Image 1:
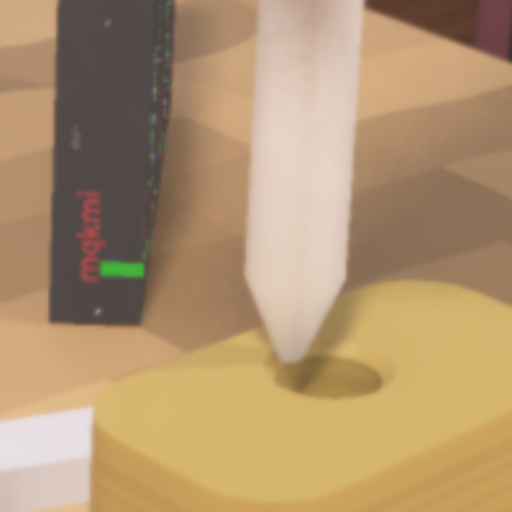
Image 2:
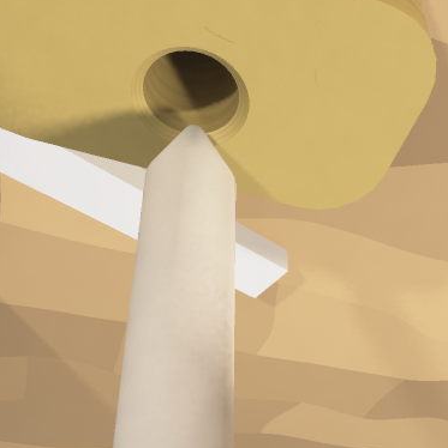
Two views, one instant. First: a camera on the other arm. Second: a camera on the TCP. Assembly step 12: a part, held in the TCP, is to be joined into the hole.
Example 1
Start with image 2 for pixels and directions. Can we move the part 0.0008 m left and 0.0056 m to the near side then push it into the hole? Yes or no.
Yes. It's already straight, so go ahead.
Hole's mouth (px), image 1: (329, 368)
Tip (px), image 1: (290, 356)
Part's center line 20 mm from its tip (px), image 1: (298, 212)
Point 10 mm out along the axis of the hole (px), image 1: (333, 296)
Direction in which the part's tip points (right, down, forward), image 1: [-0.08, 0.95, 0.30]
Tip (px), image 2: (194, 133)
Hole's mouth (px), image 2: (191, 100)
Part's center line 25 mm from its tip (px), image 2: (186, 254)
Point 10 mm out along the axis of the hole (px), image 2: (188, 145)
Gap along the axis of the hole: 0.0001 m
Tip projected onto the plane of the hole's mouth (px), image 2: (194, 133)
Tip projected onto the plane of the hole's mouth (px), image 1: (289, 357)
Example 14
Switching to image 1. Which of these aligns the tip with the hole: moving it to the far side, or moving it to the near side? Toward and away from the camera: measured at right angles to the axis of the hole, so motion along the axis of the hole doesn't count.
Near side
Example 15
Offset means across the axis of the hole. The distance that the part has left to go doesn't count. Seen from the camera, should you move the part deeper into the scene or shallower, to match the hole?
Shallower
